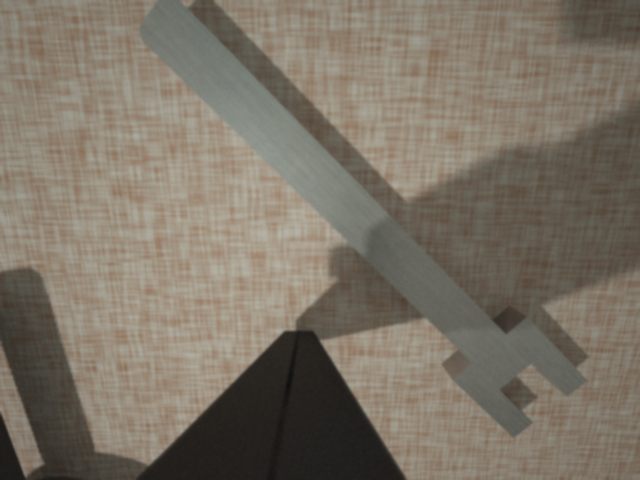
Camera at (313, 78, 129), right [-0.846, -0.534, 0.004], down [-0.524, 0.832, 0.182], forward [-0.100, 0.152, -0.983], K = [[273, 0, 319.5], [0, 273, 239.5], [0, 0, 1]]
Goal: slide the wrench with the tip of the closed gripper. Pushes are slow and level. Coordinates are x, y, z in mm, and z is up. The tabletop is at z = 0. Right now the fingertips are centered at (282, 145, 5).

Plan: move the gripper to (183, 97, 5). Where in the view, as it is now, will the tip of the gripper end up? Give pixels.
(515, 362)

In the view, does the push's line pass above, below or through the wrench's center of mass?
Below it

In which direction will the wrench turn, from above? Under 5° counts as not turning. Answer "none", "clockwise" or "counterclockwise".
counterclockwise
